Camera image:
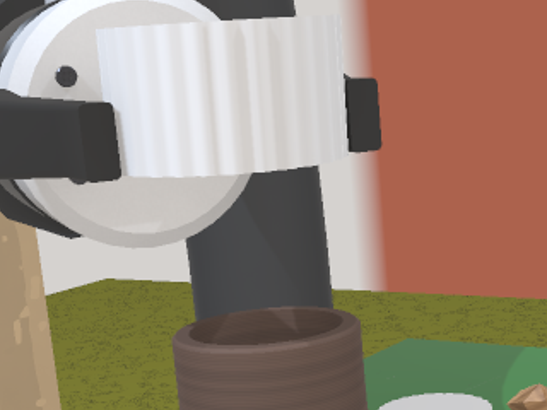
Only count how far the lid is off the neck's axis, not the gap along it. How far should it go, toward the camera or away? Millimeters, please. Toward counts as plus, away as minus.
-11.3 mm

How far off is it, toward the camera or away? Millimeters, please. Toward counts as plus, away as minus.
+11.3 mm

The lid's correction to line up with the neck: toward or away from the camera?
Away

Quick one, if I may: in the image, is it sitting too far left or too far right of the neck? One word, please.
left
